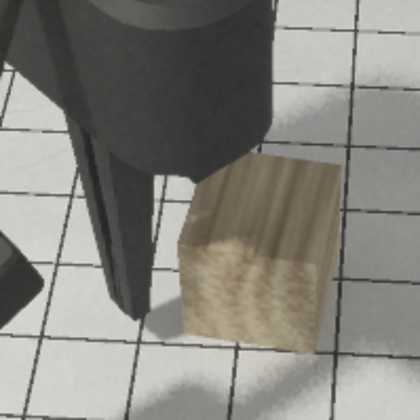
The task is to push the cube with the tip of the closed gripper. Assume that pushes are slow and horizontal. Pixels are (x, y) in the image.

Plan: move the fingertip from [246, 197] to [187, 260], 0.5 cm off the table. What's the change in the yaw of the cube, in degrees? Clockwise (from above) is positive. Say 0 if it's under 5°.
-38
